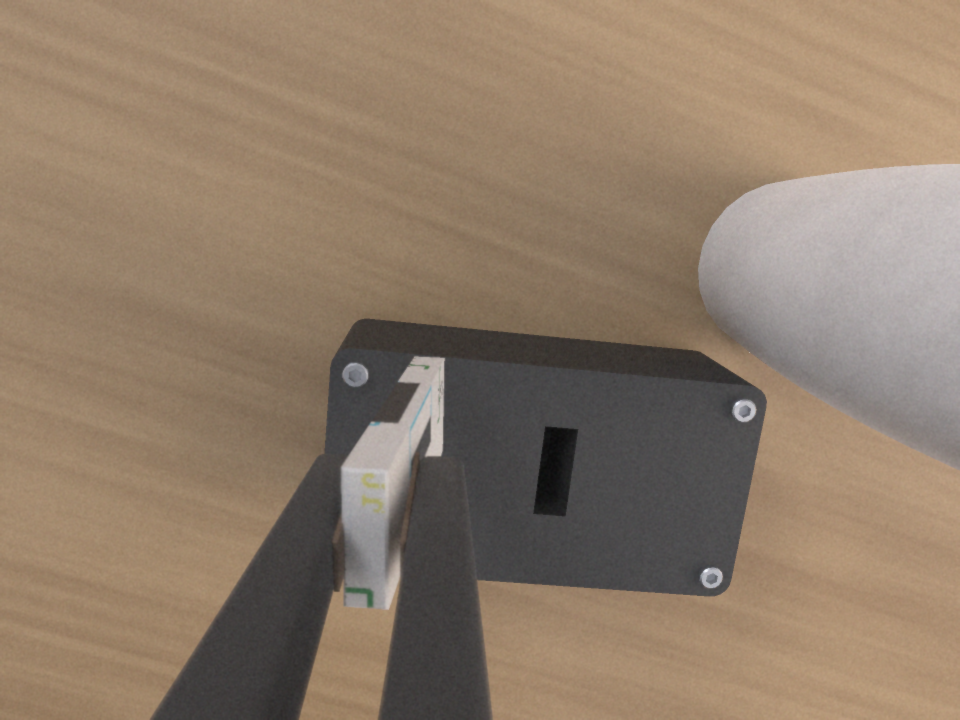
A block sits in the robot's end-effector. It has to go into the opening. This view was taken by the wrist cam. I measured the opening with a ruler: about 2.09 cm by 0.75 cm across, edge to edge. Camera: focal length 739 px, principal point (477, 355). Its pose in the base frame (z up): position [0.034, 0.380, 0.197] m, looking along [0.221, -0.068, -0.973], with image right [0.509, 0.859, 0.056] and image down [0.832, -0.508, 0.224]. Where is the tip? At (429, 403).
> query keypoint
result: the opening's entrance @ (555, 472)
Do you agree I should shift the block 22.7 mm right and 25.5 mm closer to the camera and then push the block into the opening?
No. That move goes the wrong way. Swing the block's back end 8 degrees right, pivoting on its tip. Turn it 5 degrees clockwise, as seen from its back end. Move the block 22.7 mm right and 25.5 mm farther from the camera. Then slide it straight in.
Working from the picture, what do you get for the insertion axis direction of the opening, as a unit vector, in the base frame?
[0.00, 0.00, -1.00]
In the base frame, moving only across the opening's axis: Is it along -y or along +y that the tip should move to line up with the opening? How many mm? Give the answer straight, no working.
+y, 13.8 mm
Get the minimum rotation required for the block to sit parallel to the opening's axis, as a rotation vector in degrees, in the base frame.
[-7, 3, 0]
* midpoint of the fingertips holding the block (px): (390, 472)
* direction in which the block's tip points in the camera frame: [0.08, -0.24, 0.97]
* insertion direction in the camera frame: [-0.06, -0.22, 0.97]
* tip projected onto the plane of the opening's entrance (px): (429, 388)
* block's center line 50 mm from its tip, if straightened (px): (425, 510)
